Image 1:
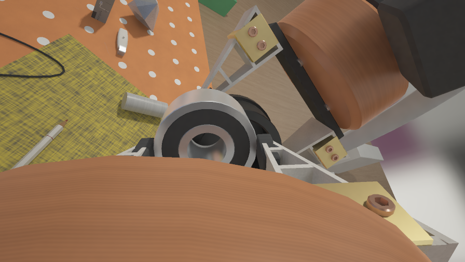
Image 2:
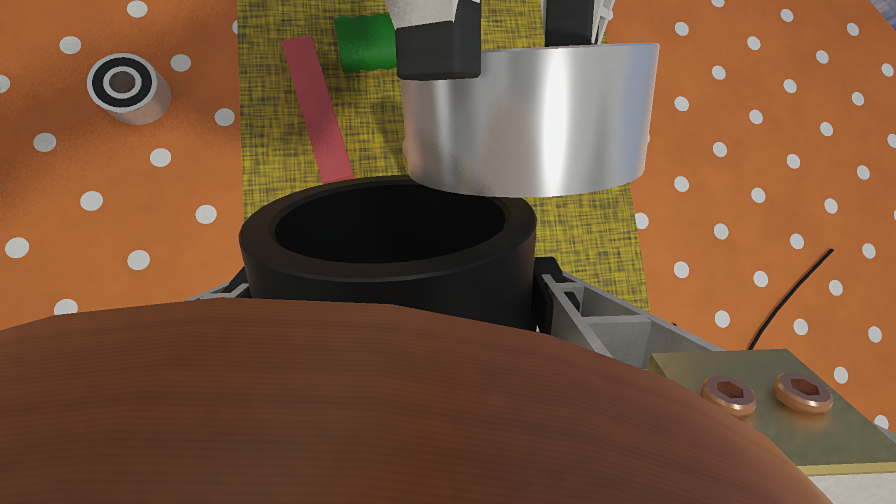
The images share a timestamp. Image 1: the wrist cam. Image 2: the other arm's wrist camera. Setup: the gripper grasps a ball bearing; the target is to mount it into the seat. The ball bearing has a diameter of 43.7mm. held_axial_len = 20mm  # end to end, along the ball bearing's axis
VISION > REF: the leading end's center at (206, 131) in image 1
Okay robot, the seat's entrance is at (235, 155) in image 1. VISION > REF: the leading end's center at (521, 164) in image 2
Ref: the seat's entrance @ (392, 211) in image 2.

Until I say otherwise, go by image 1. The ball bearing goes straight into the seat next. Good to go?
No. Tilt the ball bearing's rear end 2° nearer to the camera, pivoting on its leading end. Move the ball bearing 13.0 mm to the right and 21.6 mm further from the camera. Then slide it straight in.
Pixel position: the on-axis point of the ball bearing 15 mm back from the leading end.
(206, 145)
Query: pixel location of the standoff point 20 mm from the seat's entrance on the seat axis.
(241, 174)
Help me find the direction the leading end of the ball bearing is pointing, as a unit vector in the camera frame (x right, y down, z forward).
[-0.14, -0.40, 0.91]
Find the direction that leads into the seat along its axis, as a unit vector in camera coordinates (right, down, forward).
[-0.14, -0.36, 0.92]
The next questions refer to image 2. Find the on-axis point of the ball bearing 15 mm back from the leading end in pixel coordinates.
(522, 82)
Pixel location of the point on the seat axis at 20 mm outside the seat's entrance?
(385, 104)
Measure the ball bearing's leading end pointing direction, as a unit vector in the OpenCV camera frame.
[0.05, 0.92, 0.39]
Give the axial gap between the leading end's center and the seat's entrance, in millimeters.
8.3
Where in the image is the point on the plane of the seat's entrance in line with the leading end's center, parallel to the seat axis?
(519, 205)
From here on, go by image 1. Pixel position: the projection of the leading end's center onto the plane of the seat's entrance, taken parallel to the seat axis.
(205, 125)
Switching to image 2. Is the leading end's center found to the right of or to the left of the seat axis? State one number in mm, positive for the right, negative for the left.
25.1
